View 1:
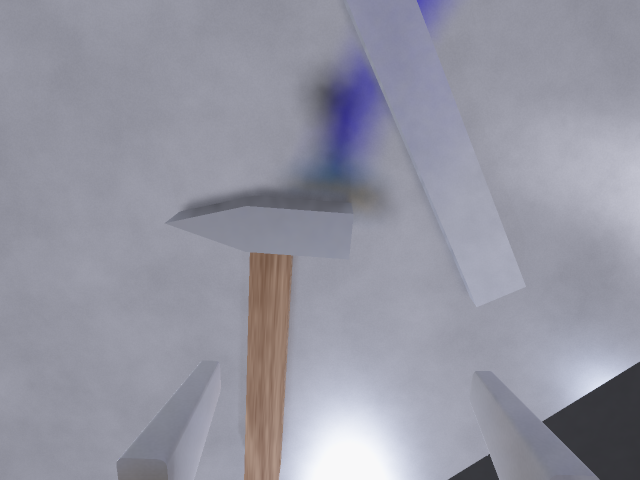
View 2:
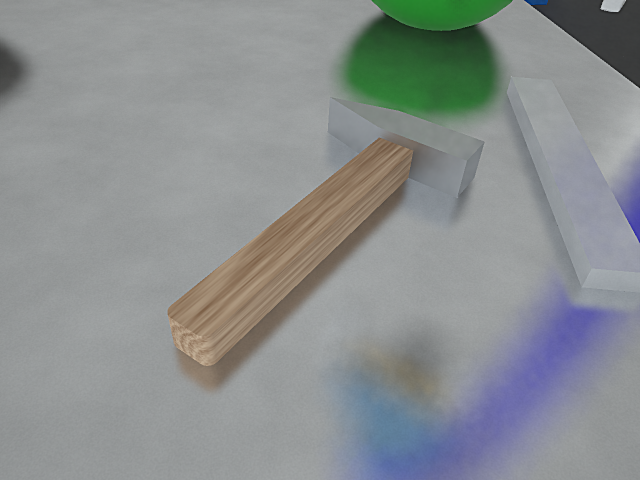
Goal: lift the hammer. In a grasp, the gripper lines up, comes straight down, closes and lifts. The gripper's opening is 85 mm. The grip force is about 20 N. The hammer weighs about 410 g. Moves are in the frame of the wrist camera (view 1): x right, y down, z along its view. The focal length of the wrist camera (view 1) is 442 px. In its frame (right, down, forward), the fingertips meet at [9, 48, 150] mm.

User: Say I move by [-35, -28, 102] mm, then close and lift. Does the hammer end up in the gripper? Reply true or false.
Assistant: true

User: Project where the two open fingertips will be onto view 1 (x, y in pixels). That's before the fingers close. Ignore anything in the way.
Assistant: [200, 271] and [349, 277]

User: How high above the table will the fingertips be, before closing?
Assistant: 10 mm

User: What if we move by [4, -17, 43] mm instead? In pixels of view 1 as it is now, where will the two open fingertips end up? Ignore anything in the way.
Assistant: [252, 306] and [447, 314]

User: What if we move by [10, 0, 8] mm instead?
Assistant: [253, 368] and [490, 377]
